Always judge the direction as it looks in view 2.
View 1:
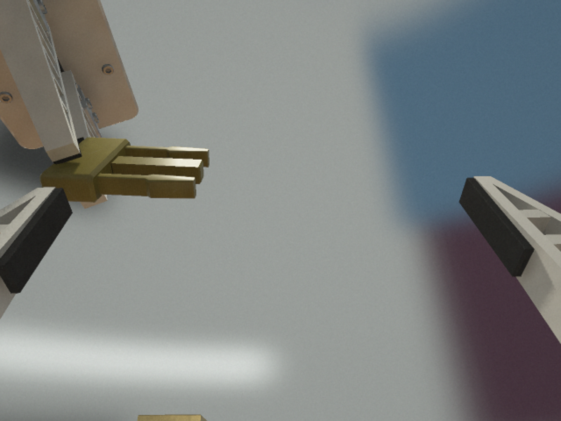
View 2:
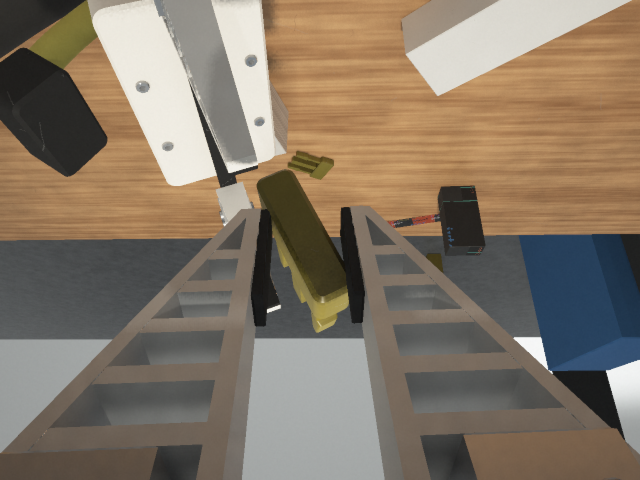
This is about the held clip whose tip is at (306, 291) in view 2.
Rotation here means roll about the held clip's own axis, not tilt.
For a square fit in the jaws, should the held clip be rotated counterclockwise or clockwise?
clockwise

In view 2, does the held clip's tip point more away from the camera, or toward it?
away
